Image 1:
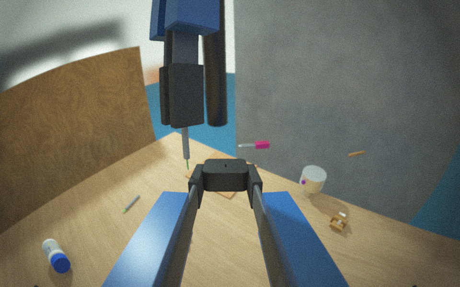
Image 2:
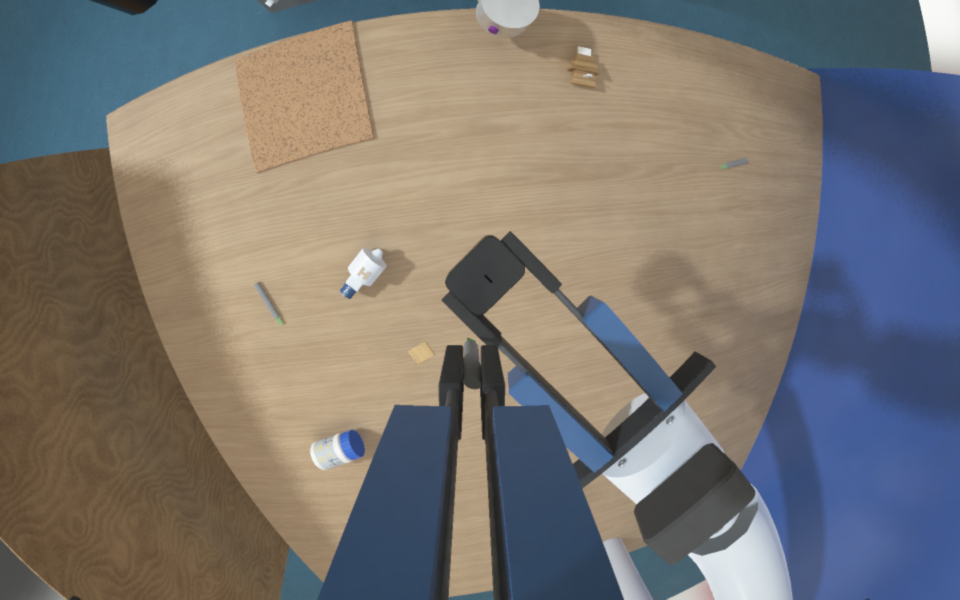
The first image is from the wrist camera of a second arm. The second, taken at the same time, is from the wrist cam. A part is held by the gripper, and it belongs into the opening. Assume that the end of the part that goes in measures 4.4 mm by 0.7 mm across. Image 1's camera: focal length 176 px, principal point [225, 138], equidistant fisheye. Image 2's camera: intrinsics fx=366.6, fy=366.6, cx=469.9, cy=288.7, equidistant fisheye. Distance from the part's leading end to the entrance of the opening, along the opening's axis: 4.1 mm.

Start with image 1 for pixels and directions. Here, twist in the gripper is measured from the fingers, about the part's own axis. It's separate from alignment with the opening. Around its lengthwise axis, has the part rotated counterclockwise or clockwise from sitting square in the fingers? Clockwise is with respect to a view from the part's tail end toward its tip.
Clockwise
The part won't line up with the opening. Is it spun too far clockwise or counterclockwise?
It's spun 21° too far counterclockwise.
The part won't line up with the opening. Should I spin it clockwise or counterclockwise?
Spin it 21° clockwise.
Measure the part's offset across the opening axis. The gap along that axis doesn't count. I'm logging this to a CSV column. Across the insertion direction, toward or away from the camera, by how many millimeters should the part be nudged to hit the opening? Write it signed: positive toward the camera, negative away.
-11.0
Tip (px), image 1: [187, 168]
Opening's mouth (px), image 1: [225, 165]
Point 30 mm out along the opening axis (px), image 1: [225, 125]
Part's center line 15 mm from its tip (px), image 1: [185, 147]
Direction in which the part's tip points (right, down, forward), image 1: [0.00, 0.95, 0.30]
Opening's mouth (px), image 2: [488, 278]
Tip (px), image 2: [471, 339]
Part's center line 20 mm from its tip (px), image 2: [471, 355]
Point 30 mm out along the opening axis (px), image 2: [491, 291]
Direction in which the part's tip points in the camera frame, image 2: [-0.01, -0.19, 0.98]
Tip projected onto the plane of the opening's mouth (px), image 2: [471, 336]
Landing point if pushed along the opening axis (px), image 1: [188, 174]
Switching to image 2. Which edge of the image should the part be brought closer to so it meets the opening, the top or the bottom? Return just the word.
top
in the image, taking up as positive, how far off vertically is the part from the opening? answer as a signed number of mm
-27.6 mm
